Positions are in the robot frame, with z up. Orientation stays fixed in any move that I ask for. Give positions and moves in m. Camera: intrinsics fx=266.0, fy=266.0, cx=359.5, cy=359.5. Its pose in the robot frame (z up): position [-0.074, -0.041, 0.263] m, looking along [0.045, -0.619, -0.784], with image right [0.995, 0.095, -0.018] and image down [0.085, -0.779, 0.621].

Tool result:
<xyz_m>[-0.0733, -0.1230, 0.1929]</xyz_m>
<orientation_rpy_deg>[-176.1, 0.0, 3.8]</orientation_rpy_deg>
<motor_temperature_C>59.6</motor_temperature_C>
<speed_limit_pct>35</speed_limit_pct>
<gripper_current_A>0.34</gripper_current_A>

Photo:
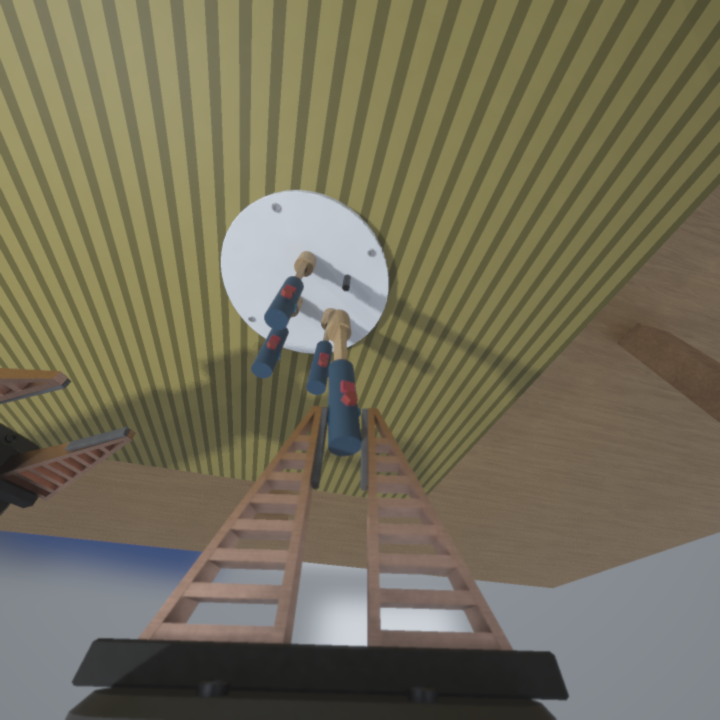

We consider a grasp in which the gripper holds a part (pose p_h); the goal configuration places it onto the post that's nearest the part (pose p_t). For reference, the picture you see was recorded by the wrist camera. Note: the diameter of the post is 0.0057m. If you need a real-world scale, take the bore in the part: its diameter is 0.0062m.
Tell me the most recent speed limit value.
35%
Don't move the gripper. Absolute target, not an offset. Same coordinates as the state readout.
[-0.0733, -0.1230, 0.1929]
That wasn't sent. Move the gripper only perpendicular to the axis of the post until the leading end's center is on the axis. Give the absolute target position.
[-0.0715, -0.1204, 0.1929]
